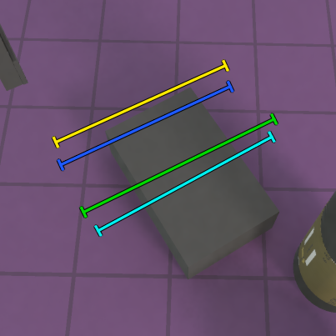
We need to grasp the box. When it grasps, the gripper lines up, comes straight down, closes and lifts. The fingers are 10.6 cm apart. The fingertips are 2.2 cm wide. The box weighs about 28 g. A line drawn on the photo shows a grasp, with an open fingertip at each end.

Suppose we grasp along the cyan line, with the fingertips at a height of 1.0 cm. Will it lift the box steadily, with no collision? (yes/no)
yes
